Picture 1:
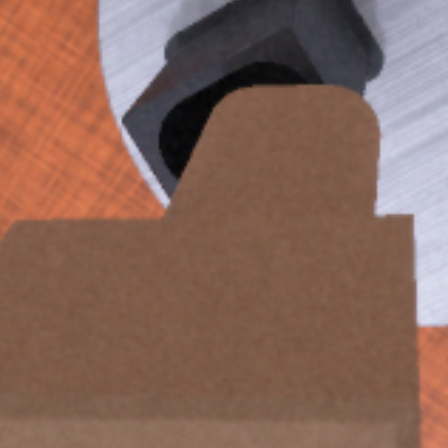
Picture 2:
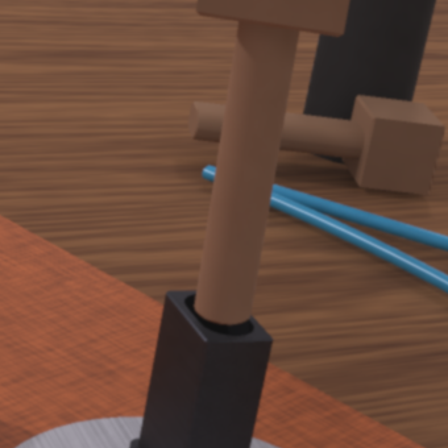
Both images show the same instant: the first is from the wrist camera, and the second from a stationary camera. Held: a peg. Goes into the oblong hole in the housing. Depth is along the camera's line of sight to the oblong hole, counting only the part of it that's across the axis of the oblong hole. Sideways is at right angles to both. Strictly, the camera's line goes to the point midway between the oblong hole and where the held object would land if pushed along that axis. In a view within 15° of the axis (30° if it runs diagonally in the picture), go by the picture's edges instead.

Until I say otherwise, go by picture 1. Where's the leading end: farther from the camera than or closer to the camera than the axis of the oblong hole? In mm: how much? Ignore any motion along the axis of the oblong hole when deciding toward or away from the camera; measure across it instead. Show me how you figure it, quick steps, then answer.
Picture 1: leading end at (293,134), oblong hole at (237,127)
Picture 2: leading end at (223,304), oblong hole at (218,314)
Let g be the gap along the axis, d the offset away from picture 1's camera, and s the offset to the right in picture 1
s ≈ 6.7 mm
In picture 1 it looks -2.3 mm out along the axis: 0.29 g + 0.96 d - 0.06 s = -2.3
In picture 2 it looks 2.3 mm out along the axis: 0.91 g + 0.17 d - 0.38 s = 2.3
Solving: g = 6.0 mm, d = -3.8 mm
So: closer, 3.8 mm
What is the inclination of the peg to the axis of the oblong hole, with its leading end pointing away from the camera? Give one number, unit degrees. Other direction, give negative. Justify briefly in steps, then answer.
If it were straight, the peg would be seen about 16° from end-on
It's seen about 18° from end-on
Its rear end leans 18 - 16 = 2° farther from the camera, so its leading end points closer to the camera
So: -2
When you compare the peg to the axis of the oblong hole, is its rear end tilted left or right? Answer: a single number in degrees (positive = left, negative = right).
-1
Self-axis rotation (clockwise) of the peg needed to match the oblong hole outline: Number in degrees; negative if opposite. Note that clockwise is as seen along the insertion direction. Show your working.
Across its leading end, its midline runs from (213,135) to (374,132)
Matched to the oblong hole, that would run from (224,171) to (363,95)
So it's rolled about 28° clockwise
So: -28
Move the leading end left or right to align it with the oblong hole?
left
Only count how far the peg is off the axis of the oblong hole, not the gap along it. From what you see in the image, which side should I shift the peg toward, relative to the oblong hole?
The left
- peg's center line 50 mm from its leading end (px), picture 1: (250,295)
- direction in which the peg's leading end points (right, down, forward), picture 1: [0.16, -0.25, 0.96]
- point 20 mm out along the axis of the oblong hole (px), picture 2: (234,236)
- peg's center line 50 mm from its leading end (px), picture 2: (257,96)
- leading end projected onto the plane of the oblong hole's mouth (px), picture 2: (218,328)
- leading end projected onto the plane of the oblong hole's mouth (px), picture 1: (297,121)
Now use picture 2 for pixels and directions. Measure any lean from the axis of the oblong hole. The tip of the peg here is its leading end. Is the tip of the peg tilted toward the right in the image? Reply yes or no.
yes
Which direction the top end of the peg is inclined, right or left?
It is inclined to the left.
